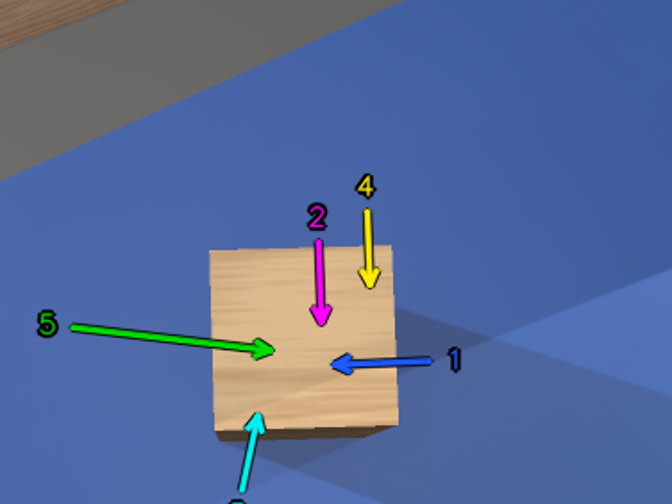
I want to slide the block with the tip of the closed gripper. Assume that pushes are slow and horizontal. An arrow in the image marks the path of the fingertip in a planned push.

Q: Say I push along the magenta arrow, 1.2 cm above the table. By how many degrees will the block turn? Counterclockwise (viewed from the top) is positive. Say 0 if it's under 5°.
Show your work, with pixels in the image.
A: The push goes from (318, 241) to (321, 322).
In the image, it goes mostly down.
The center of mass is at (295, 354). Projected to the push's height, it's at (291, 364).
The push's line passes right of the center of mass.
Pushing down, right of the center of mass, turns it clockwise.
Answer: -12
